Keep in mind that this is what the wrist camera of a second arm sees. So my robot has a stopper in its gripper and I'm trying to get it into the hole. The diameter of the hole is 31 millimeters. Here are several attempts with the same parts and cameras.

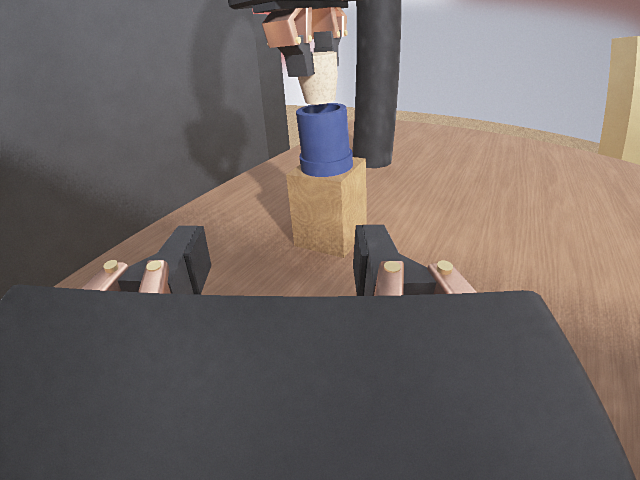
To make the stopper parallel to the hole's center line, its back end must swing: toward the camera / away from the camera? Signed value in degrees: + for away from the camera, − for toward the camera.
0.0

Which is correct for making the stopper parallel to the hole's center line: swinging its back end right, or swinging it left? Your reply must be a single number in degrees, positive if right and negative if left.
0.0

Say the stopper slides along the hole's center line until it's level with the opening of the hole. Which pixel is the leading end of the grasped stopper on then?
(321, 108)

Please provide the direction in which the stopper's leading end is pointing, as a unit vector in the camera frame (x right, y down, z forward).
[0.10, 0.81, 0.57]

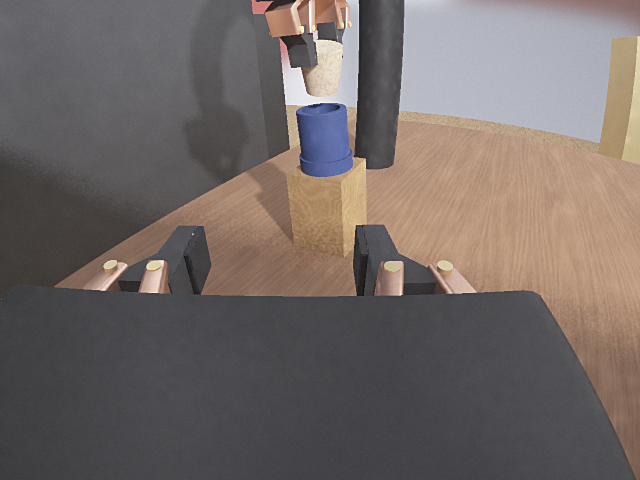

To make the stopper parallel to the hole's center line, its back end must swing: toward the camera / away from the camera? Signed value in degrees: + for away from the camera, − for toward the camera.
14.5

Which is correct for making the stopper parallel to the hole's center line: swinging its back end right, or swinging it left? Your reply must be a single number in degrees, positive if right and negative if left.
-4.6

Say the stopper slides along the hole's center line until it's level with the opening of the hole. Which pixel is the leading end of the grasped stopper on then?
(323, 107)

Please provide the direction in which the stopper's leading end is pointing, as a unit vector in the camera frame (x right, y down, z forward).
[0.02, 0.65, 0.76]

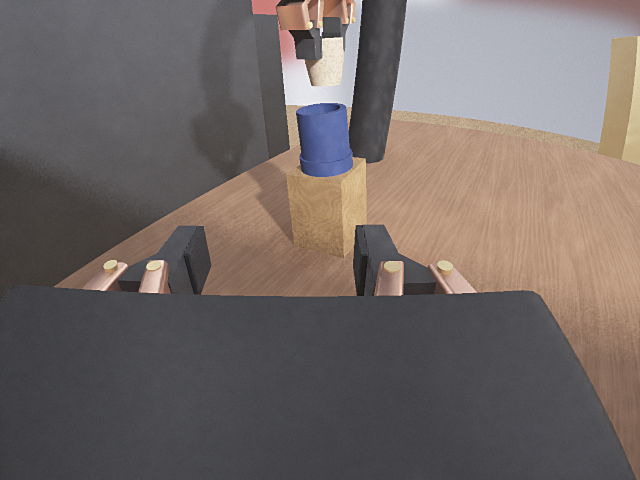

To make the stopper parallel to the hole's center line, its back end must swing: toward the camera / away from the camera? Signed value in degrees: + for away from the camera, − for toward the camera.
-1.7

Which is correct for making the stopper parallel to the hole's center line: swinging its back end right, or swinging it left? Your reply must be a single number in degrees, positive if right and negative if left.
-1.5

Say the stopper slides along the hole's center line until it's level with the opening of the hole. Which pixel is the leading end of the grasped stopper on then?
(327, 104)

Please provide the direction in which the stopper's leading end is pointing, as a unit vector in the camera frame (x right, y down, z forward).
[0.08, 0.83, 0.55]

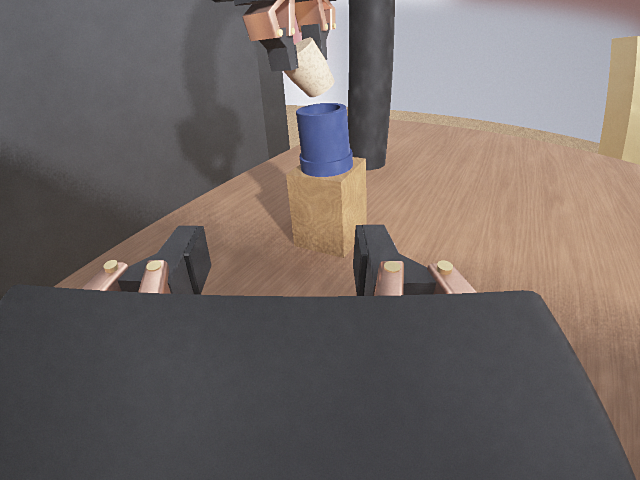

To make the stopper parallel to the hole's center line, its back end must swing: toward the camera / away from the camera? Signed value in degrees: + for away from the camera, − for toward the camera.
12.8

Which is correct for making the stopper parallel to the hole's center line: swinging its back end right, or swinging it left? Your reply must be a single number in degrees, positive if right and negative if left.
26.9

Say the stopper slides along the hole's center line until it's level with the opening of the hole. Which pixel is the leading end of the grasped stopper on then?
(323, 108)

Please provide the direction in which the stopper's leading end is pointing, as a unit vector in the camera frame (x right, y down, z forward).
[0.54, 0.56, 0.63]

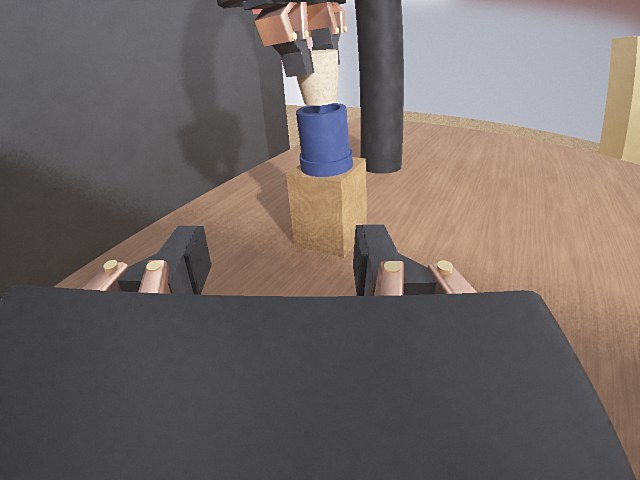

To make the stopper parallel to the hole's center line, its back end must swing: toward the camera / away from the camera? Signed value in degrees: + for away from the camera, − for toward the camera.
0.0

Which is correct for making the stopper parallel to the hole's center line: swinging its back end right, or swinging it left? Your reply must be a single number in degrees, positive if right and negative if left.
0.0

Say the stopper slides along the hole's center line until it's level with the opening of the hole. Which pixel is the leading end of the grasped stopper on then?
(321, 113)

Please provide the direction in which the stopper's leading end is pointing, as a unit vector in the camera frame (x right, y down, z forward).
[0.10, 0.81, 0.57]

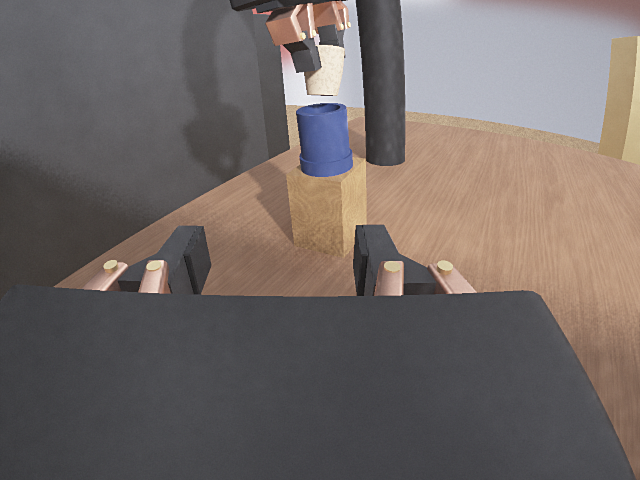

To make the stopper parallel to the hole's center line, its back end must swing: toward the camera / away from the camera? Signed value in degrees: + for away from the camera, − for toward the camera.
-13.6

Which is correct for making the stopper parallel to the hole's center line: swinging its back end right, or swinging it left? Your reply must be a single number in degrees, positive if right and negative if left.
-7.9

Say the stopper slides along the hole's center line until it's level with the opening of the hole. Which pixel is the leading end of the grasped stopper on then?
(323, 108)

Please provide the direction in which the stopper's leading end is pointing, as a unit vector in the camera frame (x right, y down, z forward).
[-0.04, 0.93, 0.37]

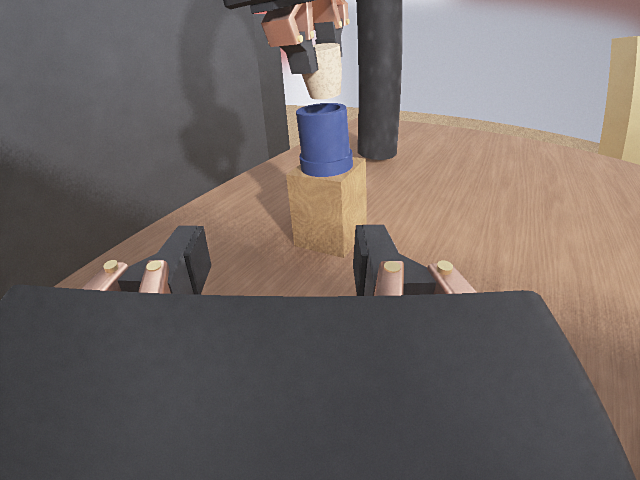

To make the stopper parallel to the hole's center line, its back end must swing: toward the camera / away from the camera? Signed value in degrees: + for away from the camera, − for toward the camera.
5.7

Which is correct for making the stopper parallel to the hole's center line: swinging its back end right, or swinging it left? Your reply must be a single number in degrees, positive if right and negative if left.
3.0

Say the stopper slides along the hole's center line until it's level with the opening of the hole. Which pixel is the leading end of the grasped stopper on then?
(326, 109)

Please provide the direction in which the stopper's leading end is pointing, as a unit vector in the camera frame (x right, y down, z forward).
[0.15, 0.75, 0.64]
